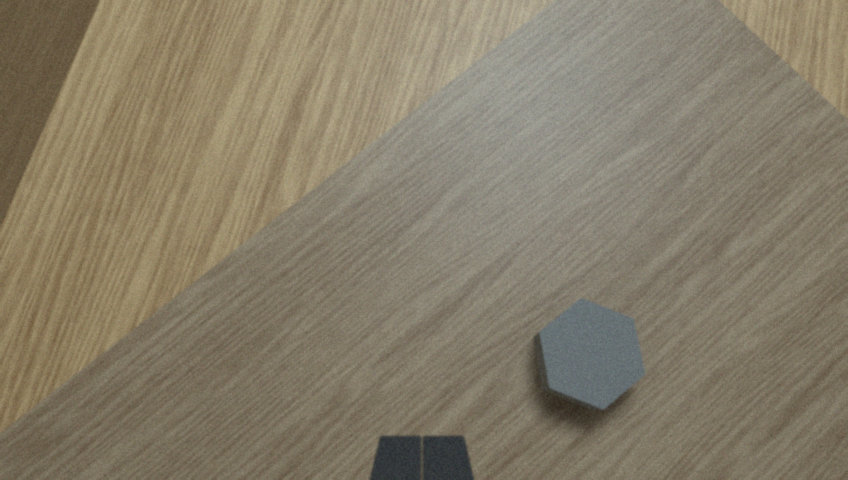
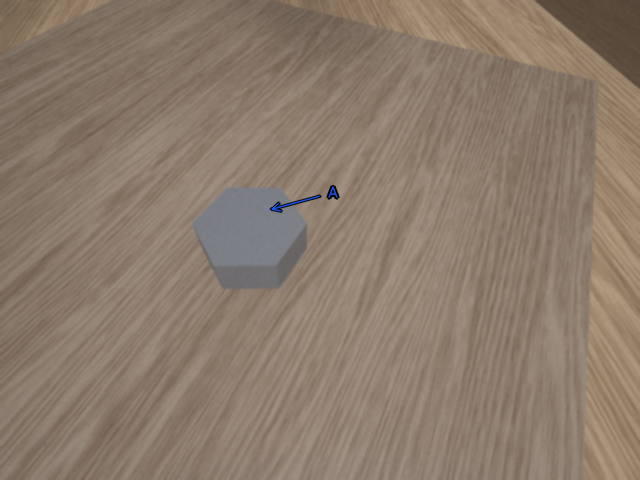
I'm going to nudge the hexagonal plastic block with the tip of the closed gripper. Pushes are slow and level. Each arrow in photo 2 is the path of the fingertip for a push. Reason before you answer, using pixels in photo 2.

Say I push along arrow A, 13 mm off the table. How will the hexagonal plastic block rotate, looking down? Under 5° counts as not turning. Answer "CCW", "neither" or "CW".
Center of mass: (252, 236)
Path: (319, 196) to (272, 209)
Looking along the push, its line passes 11 mm right of the center of mass.
Pushing on the right turns it counterclockwise.
Answer: CCW
